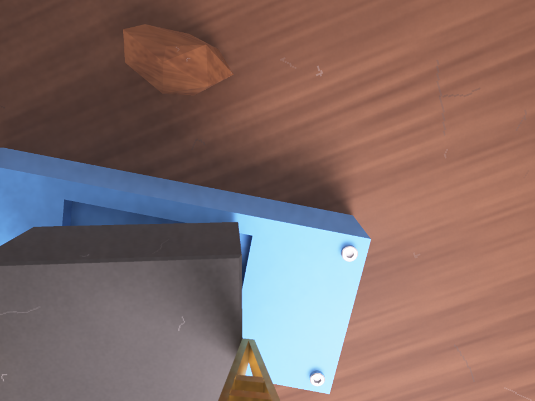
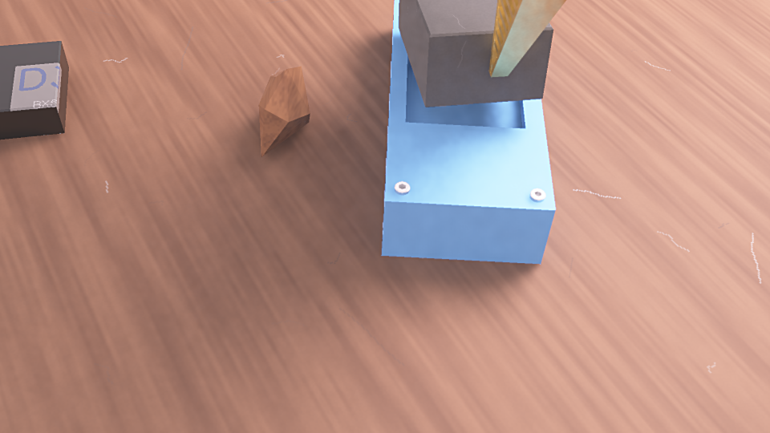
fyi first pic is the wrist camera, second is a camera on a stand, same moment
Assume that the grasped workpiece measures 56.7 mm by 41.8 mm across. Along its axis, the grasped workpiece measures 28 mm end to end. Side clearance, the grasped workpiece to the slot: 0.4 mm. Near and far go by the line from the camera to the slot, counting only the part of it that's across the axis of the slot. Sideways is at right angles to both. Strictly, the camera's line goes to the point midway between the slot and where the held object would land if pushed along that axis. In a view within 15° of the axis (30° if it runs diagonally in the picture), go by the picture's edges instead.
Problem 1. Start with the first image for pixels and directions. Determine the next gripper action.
Swing the grasped workpiece's rear end 6° left and 5° away from the camera, pivoting on its leading end. Turn it 11° clockwise, as seen from its rear end. Then guide it straight in.
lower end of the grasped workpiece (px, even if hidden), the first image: [144, 290]
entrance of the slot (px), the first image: [150, 281]
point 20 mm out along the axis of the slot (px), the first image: [125, 314]
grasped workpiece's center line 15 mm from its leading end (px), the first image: [131, 316]
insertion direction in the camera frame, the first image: [0.02, -0.22, 0.98]
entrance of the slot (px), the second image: [463, 74]
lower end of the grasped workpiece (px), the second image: [466, 62]
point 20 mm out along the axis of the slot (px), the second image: [469, 30]
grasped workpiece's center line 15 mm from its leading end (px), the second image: [469, 25]
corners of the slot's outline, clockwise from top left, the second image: [408, 25], [515, 31], [525, 128], [405, 122]
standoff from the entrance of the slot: 5.5 mm
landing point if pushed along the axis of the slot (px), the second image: [464, 74]
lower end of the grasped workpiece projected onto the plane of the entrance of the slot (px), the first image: [150, 282]
